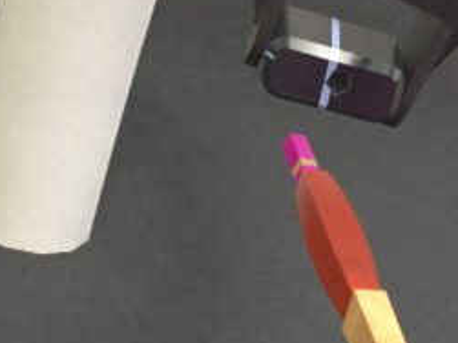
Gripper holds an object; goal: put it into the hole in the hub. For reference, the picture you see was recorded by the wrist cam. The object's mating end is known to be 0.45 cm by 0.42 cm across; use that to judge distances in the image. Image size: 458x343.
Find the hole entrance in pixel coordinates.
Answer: [338, 82]

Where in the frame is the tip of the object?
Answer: [294, 143]

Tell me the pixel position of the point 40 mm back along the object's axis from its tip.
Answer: [356, 293]

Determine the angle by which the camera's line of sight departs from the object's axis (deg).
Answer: 36°

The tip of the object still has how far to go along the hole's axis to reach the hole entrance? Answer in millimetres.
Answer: 30.0 mm

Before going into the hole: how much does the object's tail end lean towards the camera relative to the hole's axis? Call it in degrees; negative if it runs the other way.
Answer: -5

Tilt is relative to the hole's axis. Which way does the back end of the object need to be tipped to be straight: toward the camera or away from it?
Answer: The back end needs to be tipped toward the camera.

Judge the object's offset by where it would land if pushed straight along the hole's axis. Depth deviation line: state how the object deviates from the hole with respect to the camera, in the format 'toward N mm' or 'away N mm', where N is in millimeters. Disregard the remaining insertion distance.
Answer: toward 1.5 mm

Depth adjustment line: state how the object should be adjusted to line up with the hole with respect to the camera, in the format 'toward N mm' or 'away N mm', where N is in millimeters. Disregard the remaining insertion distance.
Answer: away 1.5 mm

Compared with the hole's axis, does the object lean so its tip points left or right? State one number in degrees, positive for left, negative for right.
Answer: +15

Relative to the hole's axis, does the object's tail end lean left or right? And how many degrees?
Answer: Right, 15°
